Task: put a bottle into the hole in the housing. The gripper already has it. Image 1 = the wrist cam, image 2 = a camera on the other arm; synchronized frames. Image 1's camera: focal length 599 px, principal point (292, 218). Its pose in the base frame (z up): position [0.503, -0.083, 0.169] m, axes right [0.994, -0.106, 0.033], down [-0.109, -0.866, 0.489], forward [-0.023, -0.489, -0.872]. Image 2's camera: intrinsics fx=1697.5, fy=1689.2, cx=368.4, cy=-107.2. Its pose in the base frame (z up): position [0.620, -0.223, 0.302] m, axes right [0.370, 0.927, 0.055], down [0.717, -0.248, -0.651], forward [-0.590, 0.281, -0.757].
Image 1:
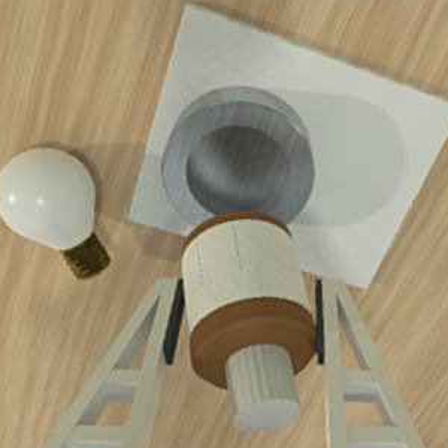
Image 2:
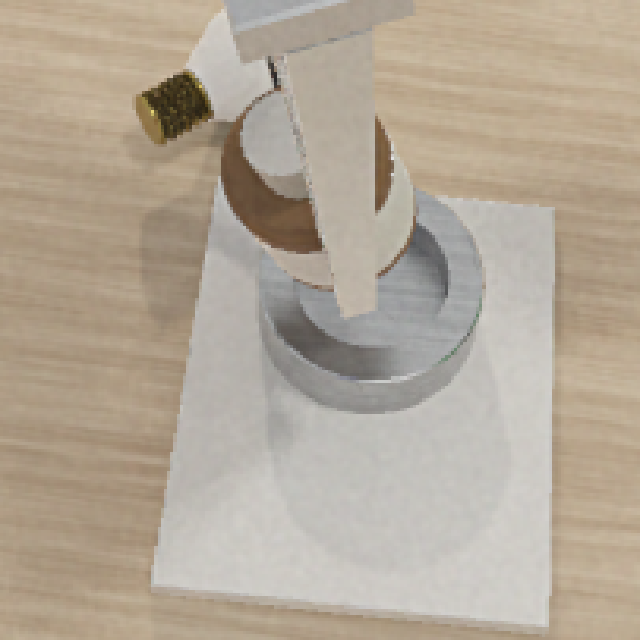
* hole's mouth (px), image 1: (238, 175)
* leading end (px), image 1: (236, 244)
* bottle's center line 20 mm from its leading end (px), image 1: (248, 310)
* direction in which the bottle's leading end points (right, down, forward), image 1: [-0.19, -0.71, 0.68]
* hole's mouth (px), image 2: (371, 274)
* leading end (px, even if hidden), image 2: (341, 216)
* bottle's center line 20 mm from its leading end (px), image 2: (318, 182)
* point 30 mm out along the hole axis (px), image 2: (381, 191)
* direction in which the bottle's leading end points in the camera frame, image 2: [0.18, 0.45, 0.88]
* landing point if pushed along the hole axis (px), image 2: (335, 284)
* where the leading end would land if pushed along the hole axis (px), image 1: (241, 197)

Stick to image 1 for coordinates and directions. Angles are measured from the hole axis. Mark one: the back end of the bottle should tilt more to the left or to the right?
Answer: left

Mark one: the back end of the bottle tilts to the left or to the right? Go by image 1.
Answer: right

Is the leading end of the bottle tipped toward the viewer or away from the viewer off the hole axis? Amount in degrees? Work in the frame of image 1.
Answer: 15 degrees toward

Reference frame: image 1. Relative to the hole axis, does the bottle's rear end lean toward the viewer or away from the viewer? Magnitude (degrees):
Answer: 15 degrees away

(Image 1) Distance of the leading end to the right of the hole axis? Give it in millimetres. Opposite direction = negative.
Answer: 1.3

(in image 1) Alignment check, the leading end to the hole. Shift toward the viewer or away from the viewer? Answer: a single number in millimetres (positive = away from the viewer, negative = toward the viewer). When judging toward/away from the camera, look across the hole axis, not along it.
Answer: -6.8

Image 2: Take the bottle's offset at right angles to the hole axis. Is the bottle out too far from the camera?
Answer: No

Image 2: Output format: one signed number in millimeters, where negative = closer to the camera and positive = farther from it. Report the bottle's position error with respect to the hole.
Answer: -2.8
